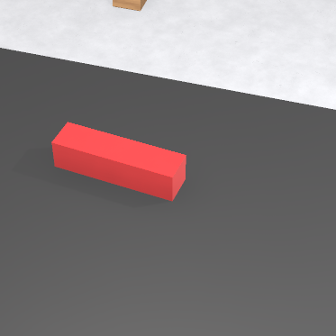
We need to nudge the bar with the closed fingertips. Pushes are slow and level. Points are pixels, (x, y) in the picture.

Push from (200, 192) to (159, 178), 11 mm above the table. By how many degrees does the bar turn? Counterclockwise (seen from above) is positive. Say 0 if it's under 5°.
0
